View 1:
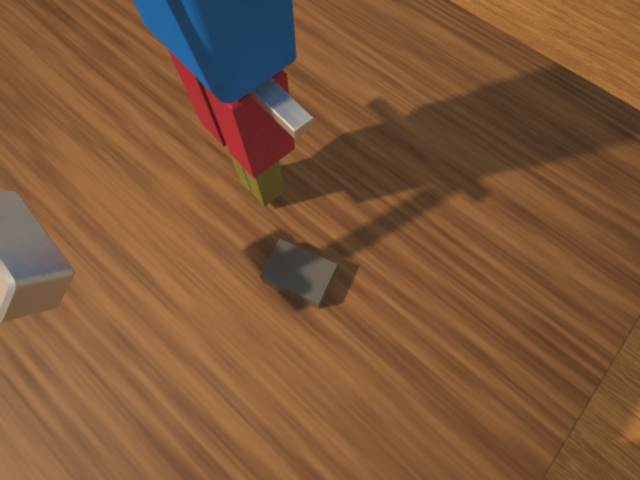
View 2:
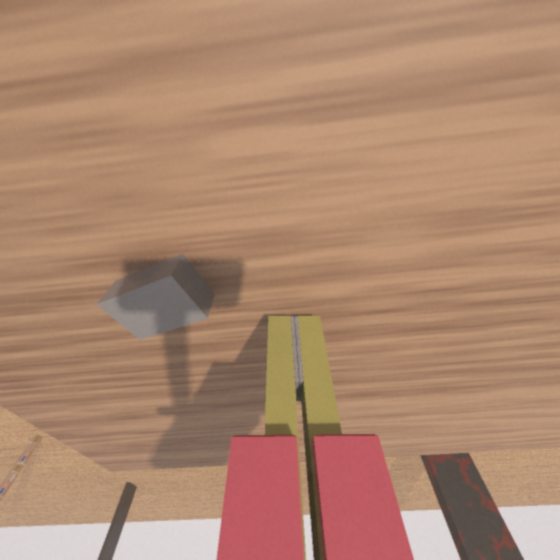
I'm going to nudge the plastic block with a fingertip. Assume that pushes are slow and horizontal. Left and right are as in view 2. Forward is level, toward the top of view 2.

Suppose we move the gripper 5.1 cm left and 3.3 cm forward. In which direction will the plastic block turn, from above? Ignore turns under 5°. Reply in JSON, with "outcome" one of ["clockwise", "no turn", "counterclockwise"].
{"outcome": "counterclockwise"}

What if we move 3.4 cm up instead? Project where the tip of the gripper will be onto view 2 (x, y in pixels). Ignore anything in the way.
(297, 384)
